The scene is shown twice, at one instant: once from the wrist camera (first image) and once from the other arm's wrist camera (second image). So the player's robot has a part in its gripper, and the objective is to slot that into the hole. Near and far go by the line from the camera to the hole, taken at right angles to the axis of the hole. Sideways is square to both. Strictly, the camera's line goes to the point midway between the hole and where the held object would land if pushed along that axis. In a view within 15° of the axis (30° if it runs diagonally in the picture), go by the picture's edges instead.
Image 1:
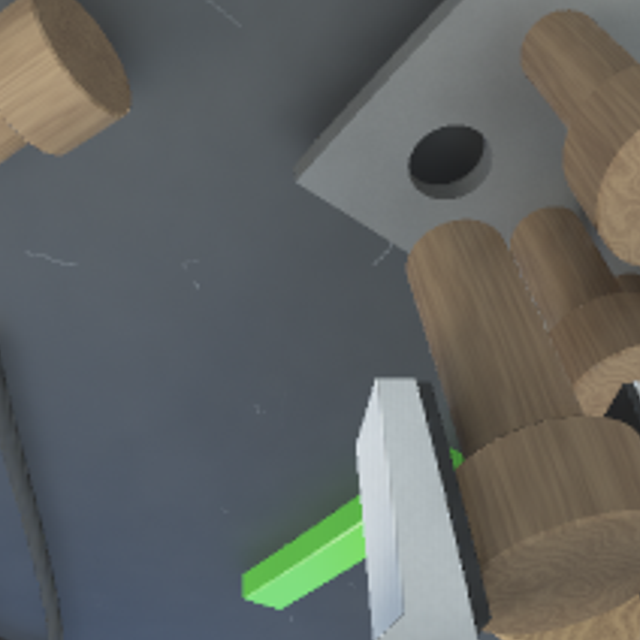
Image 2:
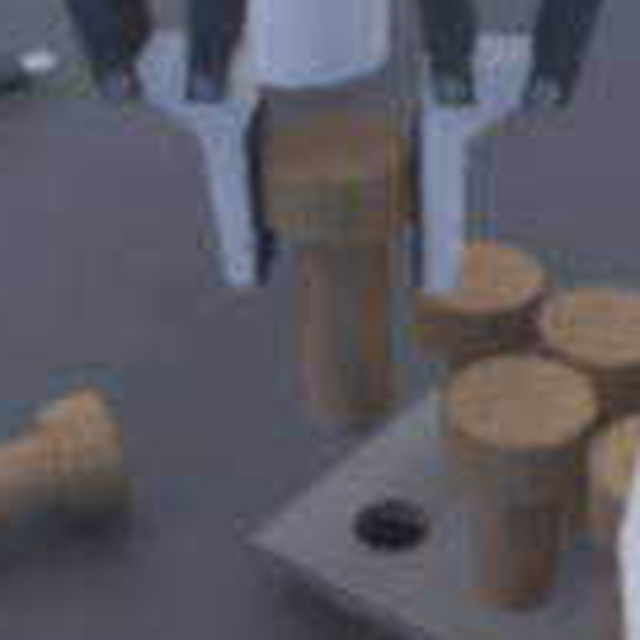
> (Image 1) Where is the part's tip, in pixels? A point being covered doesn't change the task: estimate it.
(454, 254)
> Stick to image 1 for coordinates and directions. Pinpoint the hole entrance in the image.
(451, 163)
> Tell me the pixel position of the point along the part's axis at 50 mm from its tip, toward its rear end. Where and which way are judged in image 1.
(551, 517)
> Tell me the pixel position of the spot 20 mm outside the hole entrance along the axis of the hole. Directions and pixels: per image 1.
(480, 223)
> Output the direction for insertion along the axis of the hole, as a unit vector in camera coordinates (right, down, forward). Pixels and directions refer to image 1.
[-0.07, -0.72, 0.69]
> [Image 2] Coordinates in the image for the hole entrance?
(392, 525)
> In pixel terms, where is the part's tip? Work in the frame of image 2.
(352, 415)
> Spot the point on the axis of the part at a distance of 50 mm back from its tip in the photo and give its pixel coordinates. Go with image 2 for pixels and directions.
(340, 190)
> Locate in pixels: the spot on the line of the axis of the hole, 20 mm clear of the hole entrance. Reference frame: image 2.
(390, 451)
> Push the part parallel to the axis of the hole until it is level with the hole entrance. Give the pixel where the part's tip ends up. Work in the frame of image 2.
(358, 524)
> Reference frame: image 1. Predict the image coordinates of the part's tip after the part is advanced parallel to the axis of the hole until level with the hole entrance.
(414, 161)
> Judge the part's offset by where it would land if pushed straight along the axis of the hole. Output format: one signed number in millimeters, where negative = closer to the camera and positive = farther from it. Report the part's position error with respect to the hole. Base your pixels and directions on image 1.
-3.9
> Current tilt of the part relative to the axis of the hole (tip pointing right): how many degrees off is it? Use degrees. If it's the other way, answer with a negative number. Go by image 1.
0.0
